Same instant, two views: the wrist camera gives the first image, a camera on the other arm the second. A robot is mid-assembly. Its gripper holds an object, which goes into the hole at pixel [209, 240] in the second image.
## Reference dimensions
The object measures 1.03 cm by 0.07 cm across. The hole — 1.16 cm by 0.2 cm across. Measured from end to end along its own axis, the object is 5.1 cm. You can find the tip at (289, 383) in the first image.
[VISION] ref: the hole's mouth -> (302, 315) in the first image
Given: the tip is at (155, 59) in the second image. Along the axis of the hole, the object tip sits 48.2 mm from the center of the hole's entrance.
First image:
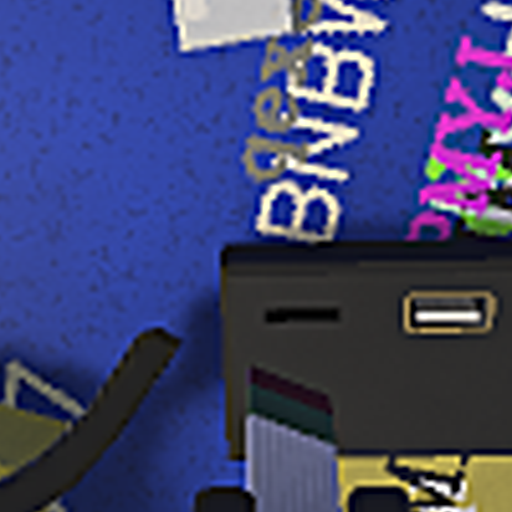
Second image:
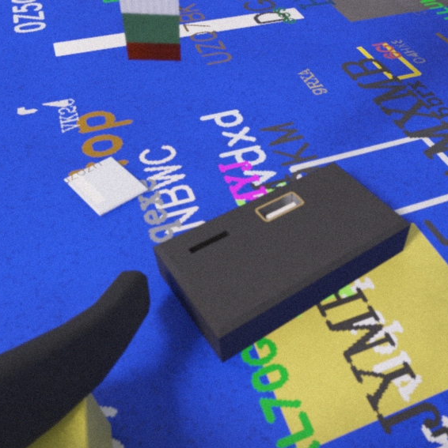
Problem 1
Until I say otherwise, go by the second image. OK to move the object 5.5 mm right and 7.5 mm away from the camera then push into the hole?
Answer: Not yet. That move goes the wrong way. Swing the object's rear end 5° left and 8° away from the camera, pivoting on its tip. Roll it 27° counterclockwise, as seen from its rear end. Shift the object 5.5 mm right and 7.5 mm toward the camera. Then slide it straight in.
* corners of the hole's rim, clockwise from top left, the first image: (265, 310), (339, 309), (339, 320), (265, 322)
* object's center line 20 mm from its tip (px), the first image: (295, 486)
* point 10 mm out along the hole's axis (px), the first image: (303, 338)
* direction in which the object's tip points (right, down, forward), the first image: [-0.02, -0.54, 0.84]
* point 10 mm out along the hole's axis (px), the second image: (205, 214)
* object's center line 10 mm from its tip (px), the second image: (150, 13)
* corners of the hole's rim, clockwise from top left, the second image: (188, 248), (226, 229), (230, 233), (192, 252)
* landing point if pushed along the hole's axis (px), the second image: (185, 224)
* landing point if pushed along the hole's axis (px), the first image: (287, 260)
